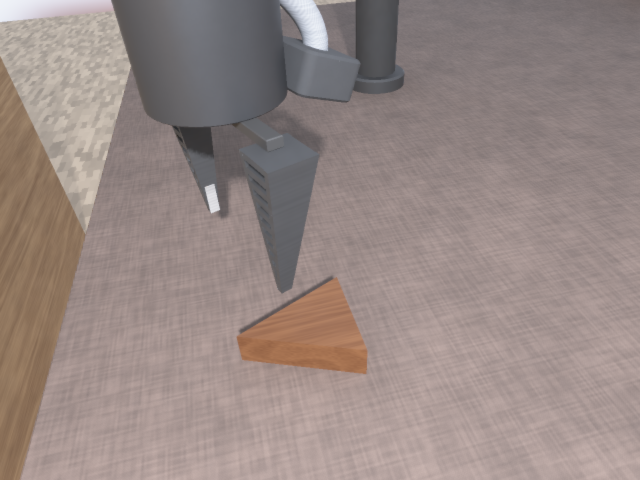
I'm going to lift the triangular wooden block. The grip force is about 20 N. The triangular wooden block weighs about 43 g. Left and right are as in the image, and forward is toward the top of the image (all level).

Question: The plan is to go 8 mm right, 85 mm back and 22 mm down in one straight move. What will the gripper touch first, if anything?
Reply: Nothing
